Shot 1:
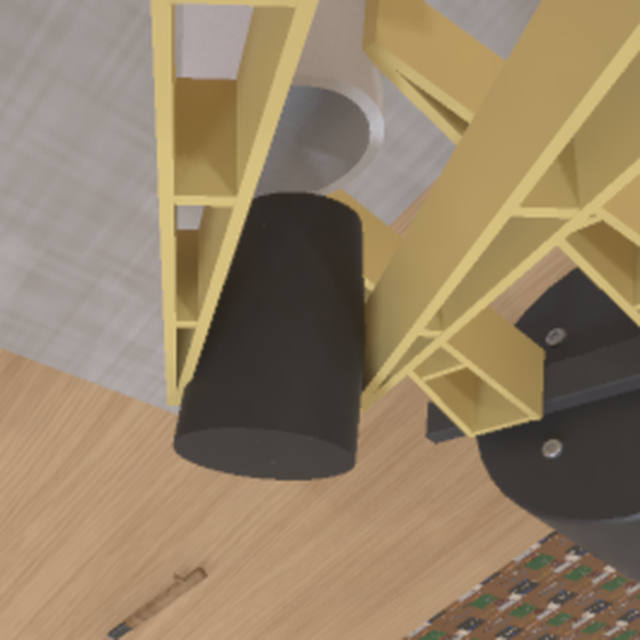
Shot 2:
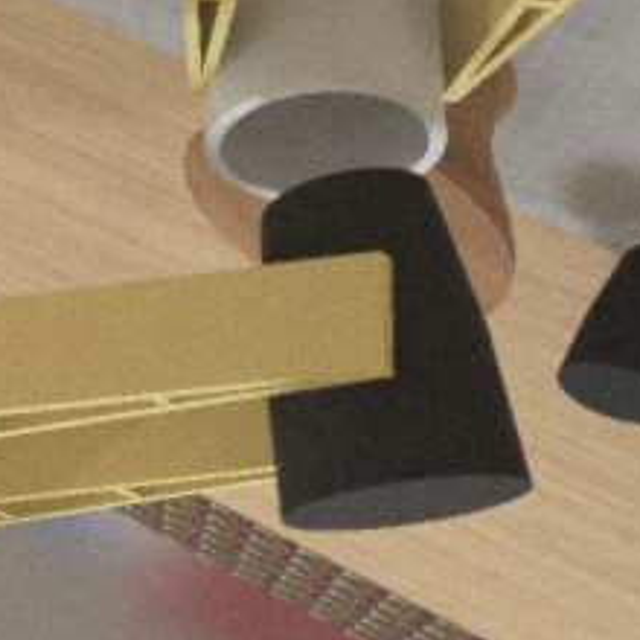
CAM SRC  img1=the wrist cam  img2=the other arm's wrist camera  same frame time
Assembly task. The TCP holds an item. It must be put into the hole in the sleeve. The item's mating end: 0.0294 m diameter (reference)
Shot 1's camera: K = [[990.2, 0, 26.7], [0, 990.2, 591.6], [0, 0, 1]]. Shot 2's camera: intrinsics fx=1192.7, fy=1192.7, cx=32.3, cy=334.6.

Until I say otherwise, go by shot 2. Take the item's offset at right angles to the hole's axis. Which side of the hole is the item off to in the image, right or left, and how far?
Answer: Right, 3 mm
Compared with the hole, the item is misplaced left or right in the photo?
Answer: Right
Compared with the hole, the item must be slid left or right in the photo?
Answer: Left
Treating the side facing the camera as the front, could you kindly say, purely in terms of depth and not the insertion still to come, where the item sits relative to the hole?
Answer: In front of it
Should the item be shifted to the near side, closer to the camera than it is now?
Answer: No
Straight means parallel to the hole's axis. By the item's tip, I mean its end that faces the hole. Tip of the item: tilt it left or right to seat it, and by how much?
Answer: Right by 8.9°
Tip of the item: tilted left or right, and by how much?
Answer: Left by 8.9°
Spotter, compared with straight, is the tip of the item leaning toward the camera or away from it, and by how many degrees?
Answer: Toward the camera, 3.1°
